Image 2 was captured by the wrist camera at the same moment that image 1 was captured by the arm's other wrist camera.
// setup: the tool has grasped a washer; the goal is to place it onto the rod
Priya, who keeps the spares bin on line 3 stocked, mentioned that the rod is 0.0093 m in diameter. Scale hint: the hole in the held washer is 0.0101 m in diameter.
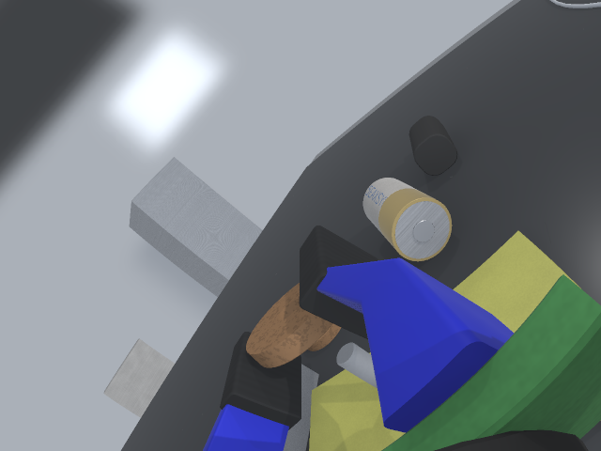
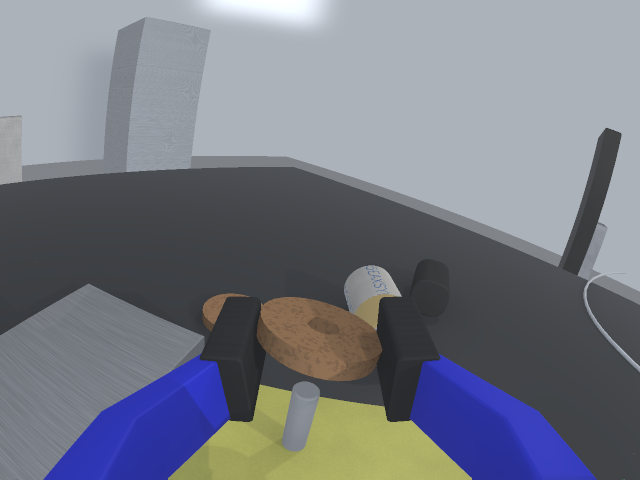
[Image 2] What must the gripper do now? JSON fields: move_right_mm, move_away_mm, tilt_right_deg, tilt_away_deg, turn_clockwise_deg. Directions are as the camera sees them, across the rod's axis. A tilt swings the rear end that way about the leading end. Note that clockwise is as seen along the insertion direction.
{"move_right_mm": 0.3, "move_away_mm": -0.7, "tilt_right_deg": -5, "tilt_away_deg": -9, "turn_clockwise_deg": 0}

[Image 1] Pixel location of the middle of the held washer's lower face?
(302, 323)

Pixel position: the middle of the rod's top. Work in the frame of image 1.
(345, 353)

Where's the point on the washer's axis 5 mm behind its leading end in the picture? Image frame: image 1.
(291, 312)

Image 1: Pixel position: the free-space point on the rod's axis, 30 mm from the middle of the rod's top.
(276, 306)

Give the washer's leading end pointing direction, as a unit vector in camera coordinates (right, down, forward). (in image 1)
[0.66, 0.74, 0.12]

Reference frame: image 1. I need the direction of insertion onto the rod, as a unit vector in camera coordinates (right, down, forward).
[0.75, 0.63, 0.23]

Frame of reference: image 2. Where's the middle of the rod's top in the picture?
(306, 389)

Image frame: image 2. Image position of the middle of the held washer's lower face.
(316, 343)

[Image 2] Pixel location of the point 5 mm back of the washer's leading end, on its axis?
(321, 329)

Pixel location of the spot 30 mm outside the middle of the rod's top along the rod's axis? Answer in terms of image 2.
(324, 316)

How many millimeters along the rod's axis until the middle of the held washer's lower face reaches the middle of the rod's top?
19.4 mm

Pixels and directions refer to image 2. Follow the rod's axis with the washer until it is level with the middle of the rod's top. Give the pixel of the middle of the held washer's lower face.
(306, 388)

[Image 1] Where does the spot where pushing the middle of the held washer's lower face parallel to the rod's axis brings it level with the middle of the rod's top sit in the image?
(344, 352)

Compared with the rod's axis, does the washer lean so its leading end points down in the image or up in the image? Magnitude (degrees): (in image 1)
10° down

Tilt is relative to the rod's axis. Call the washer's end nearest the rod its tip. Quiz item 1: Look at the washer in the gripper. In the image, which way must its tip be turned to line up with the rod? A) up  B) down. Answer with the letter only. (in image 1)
A

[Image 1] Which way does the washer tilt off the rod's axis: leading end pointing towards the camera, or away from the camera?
towards

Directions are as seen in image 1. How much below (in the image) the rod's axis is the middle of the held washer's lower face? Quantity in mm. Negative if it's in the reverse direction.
-0.2
